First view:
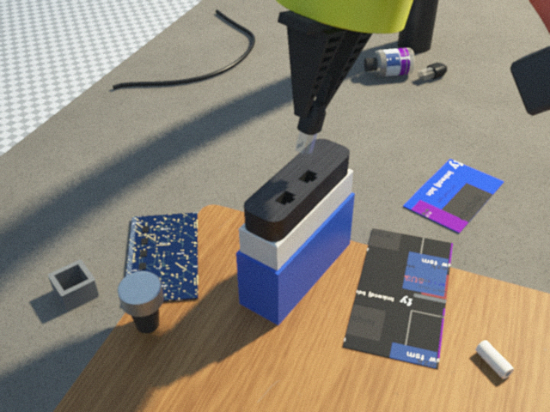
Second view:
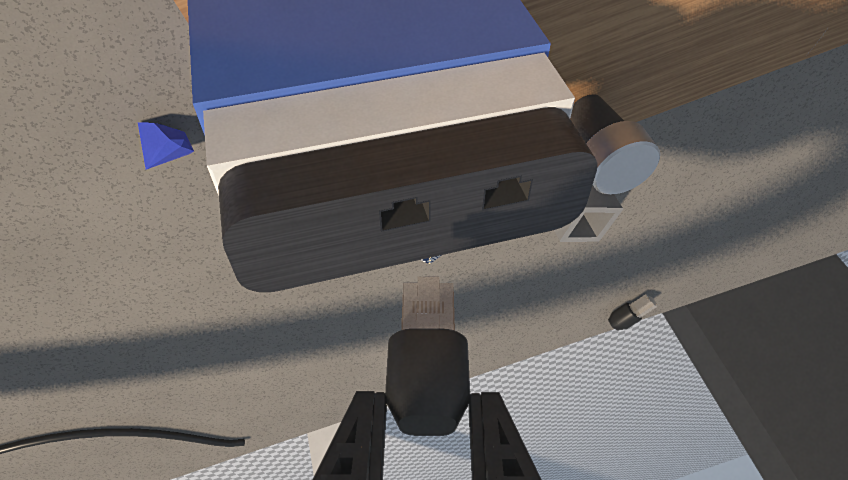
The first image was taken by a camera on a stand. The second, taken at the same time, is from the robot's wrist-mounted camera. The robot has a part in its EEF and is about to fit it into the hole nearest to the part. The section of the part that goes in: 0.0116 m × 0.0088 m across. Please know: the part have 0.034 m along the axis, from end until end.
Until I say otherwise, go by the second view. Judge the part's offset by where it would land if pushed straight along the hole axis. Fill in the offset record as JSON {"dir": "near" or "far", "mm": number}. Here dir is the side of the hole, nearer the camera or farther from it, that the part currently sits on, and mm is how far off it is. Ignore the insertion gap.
{"dir": "far", "mm": 3.8}

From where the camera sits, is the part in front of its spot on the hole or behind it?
behind

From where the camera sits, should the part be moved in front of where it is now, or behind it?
in front

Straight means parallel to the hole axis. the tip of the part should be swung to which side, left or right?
left

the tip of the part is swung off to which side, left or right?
right

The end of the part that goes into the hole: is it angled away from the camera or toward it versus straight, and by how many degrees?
Away from the camera, 7.8°

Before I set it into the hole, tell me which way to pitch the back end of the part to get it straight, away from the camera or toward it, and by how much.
Away from the camera by 7.8°
